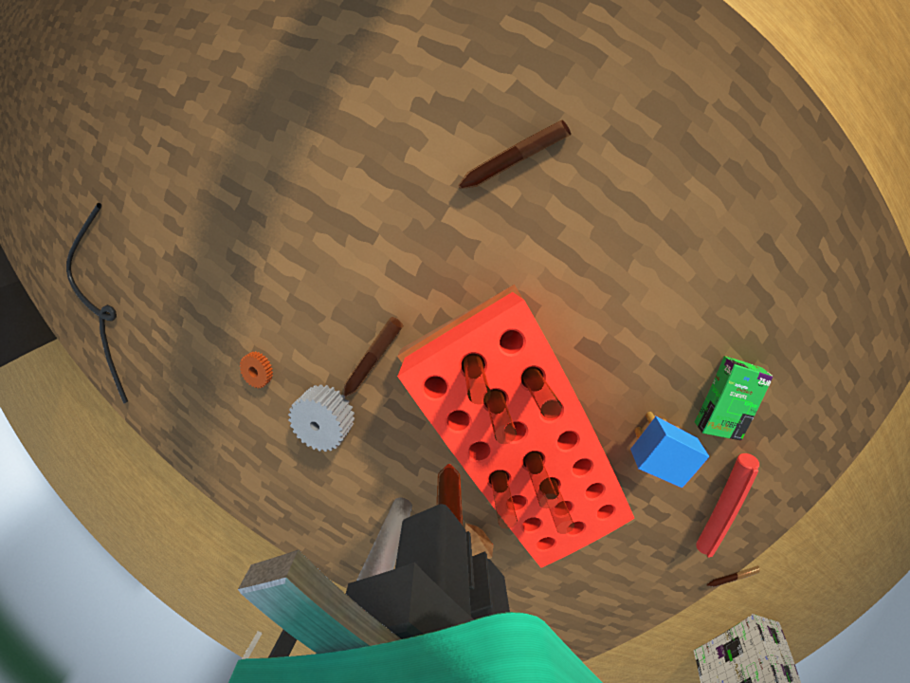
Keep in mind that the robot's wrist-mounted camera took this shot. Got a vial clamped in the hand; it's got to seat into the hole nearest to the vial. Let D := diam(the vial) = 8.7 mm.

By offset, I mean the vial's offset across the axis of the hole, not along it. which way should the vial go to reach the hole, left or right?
right
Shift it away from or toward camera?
Toward
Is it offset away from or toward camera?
Away
